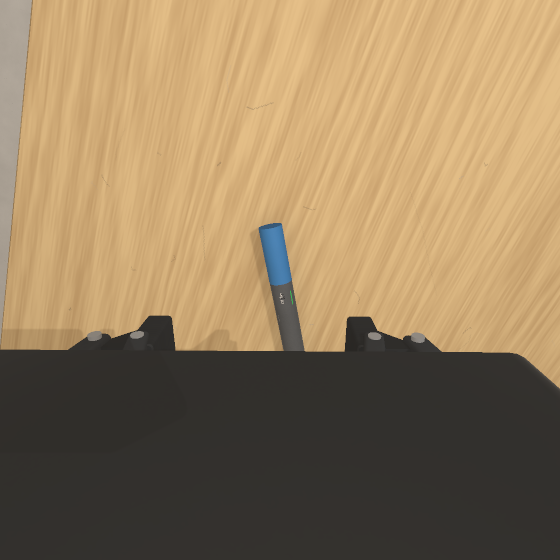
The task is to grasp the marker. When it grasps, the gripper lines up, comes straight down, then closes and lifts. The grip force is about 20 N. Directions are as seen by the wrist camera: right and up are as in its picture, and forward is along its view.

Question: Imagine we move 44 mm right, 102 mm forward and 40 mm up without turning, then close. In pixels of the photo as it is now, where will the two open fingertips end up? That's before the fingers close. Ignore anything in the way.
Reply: [281, 258] and [382, 258]

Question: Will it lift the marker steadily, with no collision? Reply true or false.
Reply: false

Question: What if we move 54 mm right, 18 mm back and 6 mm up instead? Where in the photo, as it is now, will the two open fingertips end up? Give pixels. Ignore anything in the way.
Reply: [308, 332] and [502, 333]

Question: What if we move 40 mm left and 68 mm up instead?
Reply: [77, 176] and [247, 176]

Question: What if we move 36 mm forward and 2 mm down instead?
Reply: [195, 332] and [332, 333]
